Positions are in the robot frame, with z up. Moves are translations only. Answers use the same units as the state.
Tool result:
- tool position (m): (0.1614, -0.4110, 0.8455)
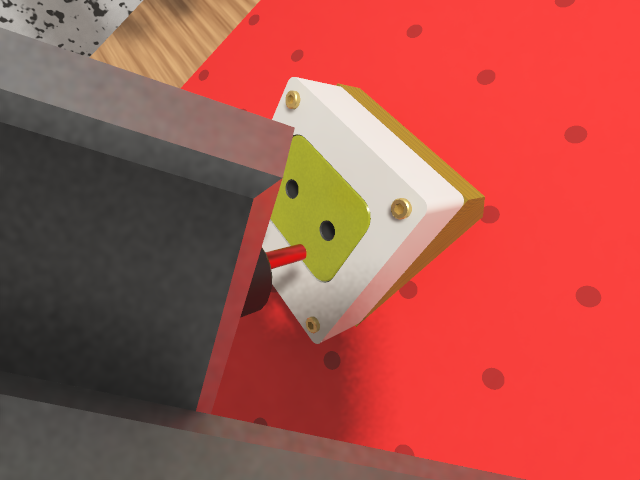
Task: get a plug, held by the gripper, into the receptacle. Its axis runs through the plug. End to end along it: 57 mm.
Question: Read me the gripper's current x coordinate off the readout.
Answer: 0.1614 m
